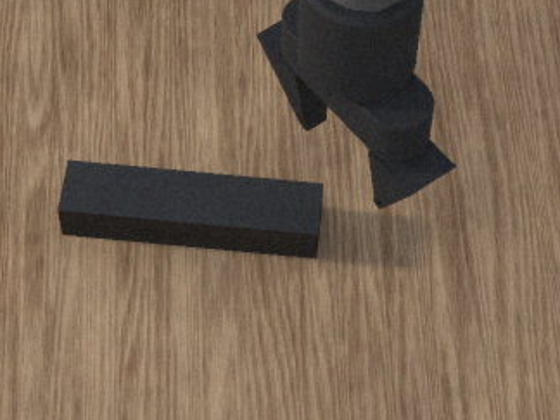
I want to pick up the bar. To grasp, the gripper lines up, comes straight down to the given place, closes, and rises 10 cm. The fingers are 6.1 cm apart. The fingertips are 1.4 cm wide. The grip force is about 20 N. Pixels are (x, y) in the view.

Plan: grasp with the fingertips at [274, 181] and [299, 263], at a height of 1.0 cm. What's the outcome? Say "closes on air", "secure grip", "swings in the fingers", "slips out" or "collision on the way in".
swings in the fingers
